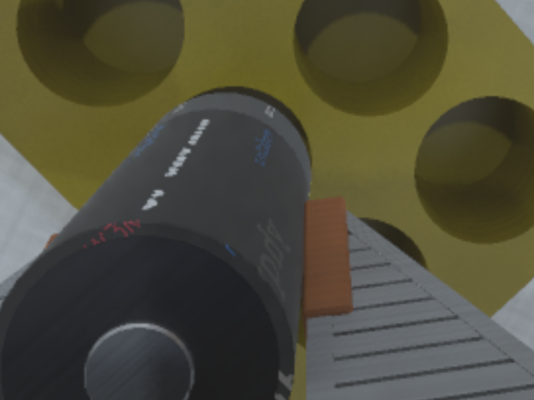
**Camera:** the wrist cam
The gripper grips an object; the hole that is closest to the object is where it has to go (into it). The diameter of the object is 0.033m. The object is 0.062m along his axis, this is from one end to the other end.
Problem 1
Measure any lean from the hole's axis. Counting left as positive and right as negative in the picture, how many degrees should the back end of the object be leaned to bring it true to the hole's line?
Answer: -2°
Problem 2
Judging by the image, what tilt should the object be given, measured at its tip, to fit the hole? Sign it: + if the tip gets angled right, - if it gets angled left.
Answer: -2°
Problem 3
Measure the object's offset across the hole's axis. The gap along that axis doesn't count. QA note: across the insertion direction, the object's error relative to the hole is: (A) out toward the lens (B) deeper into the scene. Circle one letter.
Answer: A
